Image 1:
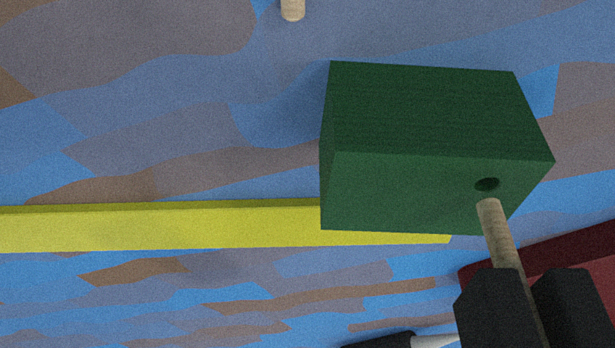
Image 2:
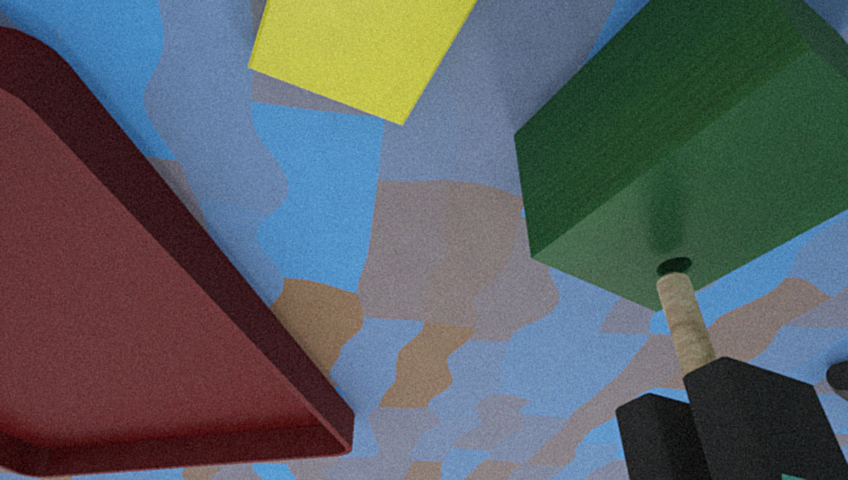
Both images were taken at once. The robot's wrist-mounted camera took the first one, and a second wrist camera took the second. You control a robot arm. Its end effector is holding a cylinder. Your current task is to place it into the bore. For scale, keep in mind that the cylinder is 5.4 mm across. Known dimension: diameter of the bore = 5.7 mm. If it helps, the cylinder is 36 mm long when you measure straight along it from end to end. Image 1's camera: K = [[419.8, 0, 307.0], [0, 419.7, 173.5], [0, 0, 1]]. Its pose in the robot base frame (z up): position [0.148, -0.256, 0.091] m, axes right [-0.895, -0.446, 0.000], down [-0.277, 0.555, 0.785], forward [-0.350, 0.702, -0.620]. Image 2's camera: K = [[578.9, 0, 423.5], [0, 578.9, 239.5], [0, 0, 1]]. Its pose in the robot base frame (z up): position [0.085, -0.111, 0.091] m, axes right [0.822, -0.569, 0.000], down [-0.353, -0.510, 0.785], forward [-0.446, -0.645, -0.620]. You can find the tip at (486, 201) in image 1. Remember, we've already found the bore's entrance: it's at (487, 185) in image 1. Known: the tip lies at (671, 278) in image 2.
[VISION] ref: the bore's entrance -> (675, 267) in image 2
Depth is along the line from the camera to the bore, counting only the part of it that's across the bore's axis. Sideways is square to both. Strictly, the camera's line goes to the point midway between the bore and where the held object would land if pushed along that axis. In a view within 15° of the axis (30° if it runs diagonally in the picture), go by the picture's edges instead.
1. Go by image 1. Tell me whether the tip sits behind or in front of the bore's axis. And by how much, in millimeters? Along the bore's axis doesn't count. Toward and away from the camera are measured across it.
1.9 mm behind
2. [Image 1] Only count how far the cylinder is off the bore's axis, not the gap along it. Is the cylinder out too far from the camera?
Yes
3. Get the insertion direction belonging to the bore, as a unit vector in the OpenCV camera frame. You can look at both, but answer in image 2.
[0.00, -0.78, 0.62]
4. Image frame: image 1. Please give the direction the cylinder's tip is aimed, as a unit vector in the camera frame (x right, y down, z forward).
[0.00, -0.78, 0.62]
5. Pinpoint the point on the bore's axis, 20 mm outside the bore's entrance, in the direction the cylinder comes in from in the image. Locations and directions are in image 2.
(710, 373)
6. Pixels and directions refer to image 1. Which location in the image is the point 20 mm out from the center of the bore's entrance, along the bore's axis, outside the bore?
(512, 263)
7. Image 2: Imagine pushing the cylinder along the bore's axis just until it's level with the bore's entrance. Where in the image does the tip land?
(666, 263)
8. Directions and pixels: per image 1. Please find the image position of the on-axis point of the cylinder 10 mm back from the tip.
(498, 238)
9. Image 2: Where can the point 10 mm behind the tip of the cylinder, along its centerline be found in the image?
(687, 329)
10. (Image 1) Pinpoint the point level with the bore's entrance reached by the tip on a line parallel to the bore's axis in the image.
(483, 190)
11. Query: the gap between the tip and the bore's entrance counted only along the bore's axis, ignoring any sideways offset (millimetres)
3.0
